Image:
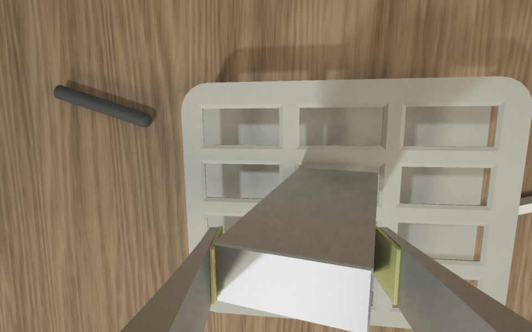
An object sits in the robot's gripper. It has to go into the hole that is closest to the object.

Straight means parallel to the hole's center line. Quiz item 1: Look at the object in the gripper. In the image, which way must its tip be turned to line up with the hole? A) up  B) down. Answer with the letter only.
B

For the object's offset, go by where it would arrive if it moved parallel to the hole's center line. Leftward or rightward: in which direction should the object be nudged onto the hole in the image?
Rightward

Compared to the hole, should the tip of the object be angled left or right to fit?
Left.
